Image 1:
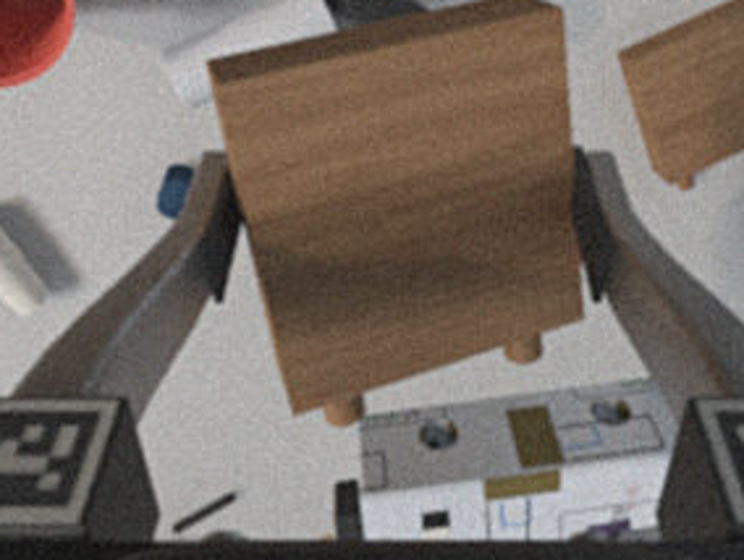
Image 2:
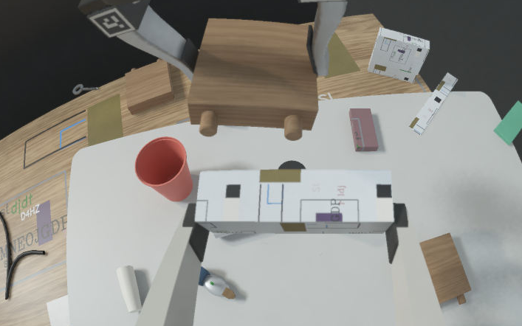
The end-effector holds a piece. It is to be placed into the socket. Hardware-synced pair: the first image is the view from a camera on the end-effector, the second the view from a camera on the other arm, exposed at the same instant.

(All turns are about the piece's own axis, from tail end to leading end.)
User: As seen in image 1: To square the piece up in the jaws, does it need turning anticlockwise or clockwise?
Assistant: Clockwise
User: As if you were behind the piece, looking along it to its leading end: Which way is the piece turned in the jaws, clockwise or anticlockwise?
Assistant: Anticlockwise
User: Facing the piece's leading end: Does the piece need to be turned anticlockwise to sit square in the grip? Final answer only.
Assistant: Yes
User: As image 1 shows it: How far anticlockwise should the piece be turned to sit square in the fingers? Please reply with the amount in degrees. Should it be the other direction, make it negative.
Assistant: -19
